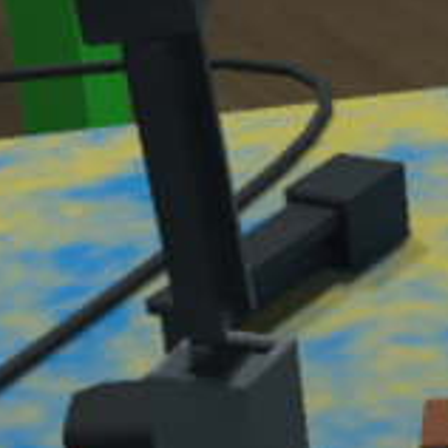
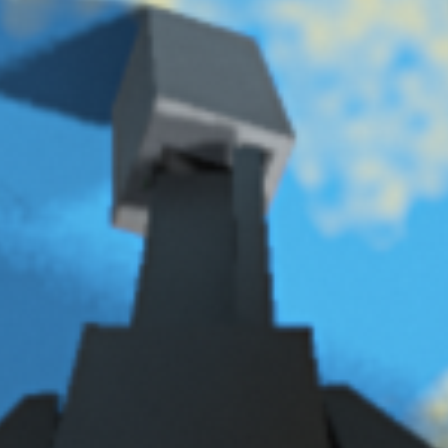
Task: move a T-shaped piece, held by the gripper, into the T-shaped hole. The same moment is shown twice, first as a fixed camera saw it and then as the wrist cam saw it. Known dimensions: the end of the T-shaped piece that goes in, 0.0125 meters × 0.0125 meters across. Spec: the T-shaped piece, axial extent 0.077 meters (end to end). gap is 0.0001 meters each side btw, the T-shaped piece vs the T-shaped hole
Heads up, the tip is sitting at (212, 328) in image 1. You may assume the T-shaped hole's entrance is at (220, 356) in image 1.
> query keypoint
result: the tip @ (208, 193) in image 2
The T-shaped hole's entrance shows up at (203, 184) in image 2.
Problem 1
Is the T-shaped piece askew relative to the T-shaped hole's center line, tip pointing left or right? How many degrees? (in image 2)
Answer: Right, 4°
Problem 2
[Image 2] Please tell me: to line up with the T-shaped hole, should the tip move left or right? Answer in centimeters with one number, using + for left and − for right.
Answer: 0.0
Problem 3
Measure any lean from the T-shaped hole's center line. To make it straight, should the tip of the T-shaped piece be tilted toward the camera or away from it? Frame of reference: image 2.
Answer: The tip should be tilted 3° toward the camera.
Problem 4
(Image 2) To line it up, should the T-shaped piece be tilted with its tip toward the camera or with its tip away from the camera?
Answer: Tilt it 3° with its tip toward the camera.
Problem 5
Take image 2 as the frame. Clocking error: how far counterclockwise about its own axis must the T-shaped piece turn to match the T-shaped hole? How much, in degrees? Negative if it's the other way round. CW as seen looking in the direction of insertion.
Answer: -20
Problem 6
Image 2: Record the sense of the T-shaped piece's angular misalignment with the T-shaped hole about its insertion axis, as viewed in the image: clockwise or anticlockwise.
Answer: anticlockwise
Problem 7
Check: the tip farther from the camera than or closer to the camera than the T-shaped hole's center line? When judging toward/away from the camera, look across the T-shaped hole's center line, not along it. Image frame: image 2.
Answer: Closer
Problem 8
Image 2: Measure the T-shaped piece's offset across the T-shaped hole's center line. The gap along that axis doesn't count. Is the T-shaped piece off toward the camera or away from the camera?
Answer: toward the camera
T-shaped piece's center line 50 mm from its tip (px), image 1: (155, 41)
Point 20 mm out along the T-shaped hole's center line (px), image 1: (206, 241)
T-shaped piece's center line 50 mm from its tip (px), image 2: (199, 396)
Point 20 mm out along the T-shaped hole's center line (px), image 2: (214, 252)
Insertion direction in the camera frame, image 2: [-0.01, -0.30, 0.95]
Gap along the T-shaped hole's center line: 0.5 cm
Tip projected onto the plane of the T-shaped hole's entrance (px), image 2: (205, 178)
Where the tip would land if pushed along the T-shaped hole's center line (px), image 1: (216, 355)
